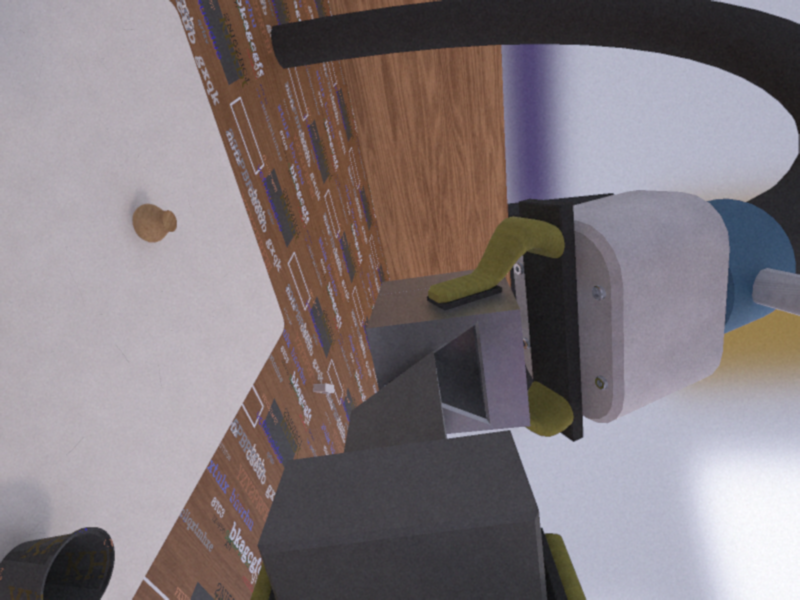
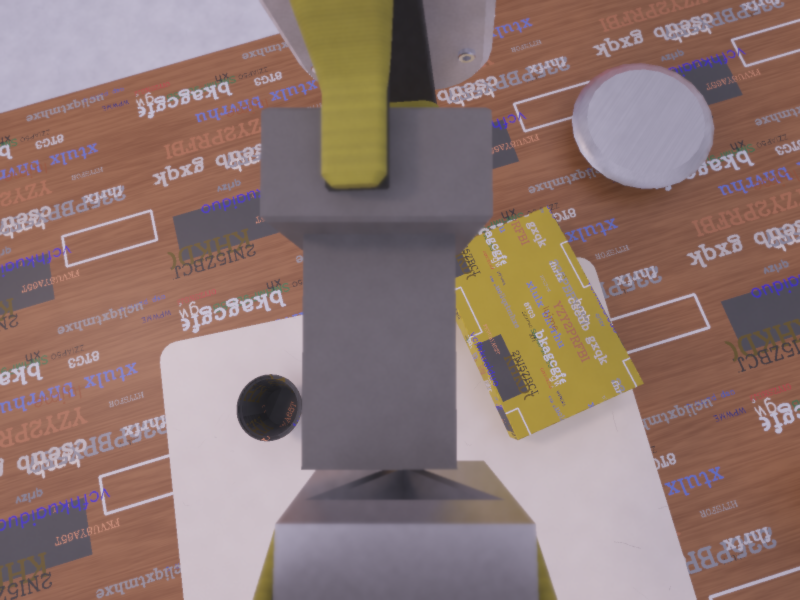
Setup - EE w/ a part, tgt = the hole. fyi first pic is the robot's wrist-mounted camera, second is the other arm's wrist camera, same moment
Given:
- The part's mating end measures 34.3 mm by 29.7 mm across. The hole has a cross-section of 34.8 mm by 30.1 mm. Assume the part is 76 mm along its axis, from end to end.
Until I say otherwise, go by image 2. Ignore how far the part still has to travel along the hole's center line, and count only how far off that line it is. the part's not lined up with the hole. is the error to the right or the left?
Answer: to the left

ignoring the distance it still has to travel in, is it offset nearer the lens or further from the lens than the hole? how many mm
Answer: further from the lens, 13.8 mm

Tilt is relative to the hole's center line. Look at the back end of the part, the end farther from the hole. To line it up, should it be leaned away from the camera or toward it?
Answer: Away

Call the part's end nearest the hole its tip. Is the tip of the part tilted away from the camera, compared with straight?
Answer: Yes

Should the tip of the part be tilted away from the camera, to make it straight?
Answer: No
